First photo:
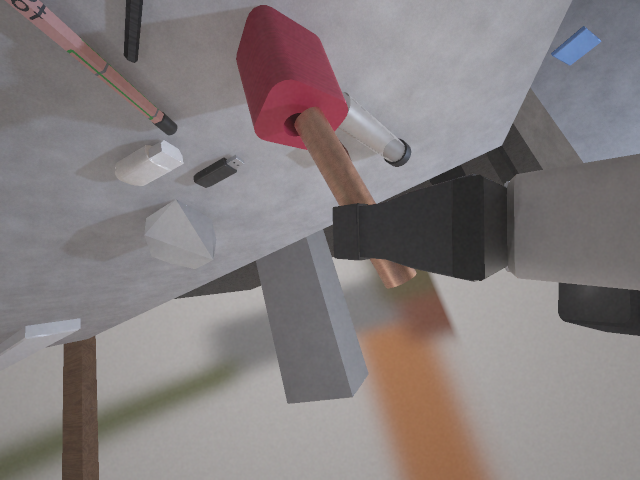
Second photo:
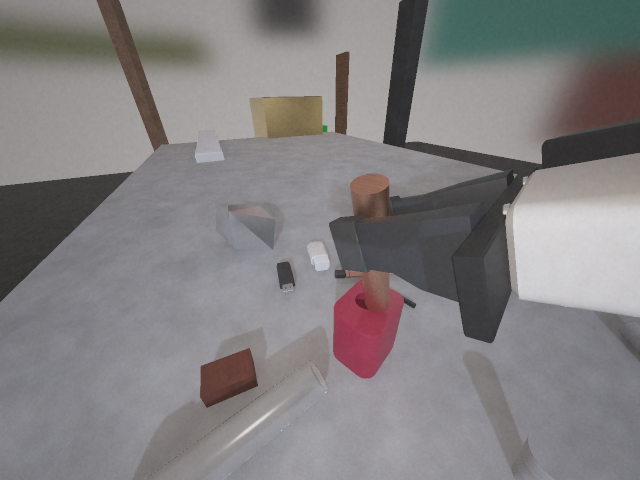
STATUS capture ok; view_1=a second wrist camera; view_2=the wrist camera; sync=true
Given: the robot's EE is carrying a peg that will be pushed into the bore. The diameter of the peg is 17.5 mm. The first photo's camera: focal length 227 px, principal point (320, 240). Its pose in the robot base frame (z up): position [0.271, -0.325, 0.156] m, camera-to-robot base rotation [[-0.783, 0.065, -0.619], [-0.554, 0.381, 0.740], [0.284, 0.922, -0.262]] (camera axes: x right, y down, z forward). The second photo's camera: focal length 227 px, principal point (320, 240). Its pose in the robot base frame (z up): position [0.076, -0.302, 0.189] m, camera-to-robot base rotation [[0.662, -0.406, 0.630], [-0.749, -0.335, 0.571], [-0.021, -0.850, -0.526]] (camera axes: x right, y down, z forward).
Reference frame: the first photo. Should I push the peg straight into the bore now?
Not yet. Swing the peg's tail end 11° left and 12° to the near side, pivoting on its tip. Move the peg 7 mm left and 6 mm to the far side. Then slide it straight in.
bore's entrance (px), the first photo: (298, 125)
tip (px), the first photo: (308, 119)
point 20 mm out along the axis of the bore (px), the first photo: (307, 152)
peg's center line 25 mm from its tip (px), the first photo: (329, 156)
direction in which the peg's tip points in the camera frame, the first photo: [-0.48, -0.87, 0.08]
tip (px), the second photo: (377, 302)
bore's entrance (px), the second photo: (366, 300)
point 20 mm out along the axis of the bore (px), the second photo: (368, 281)
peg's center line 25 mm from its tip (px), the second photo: (375, 283)
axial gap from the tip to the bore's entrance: 4 mm
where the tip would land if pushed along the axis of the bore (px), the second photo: (376, 306)
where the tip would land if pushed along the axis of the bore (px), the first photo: (306, 113)
